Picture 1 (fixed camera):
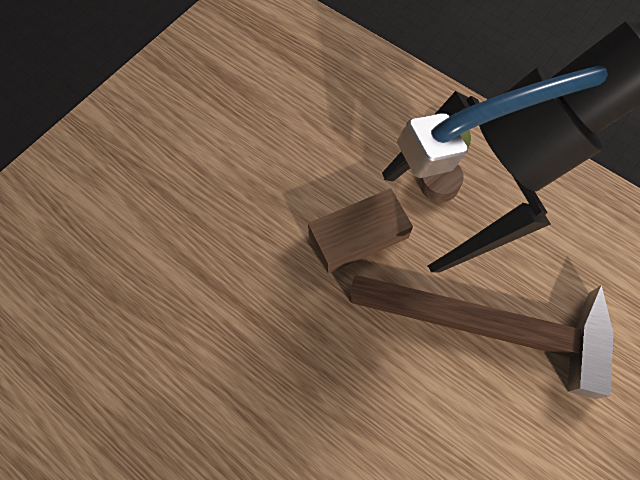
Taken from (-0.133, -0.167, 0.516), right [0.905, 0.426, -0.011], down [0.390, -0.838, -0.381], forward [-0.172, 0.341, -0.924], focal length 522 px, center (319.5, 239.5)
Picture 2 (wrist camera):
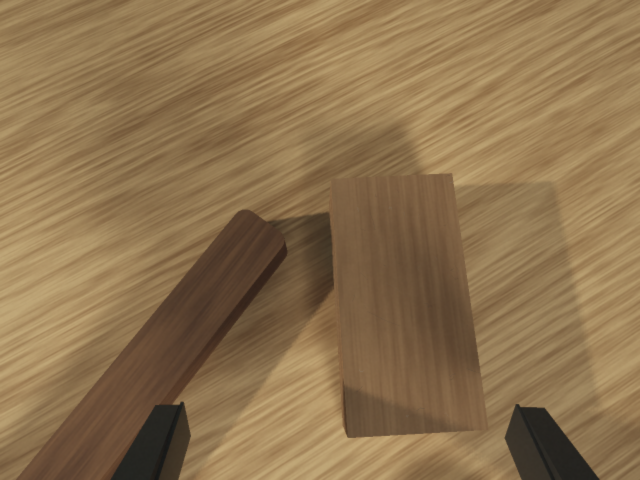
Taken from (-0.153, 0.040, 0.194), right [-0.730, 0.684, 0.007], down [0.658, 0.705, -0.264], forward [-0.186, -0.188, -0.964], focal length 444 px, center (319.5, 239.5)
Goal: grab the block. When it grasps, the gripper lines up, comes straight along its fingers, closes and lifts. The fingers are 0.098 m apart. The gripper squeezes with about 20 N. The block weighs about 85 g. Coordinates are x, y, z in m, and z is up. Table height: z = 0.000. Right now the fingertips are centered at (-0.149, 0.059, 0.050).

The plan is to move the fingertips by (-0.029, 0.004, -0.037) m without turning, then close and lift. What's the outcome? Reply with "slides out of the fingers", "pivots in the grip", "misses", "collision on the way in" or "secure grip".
secure grip

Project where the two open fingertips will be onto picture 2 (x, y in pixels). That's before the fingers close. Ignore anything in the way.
(276, 360) and (524, 362)

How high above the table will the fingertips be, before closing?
0.013 m

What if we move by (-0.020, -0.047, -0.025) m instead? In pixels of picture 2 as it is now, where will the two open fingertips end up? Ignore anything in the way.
(169, 279) and (422, 281)

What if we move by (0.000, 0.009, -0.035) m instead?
(228, 426) and (488, 428)
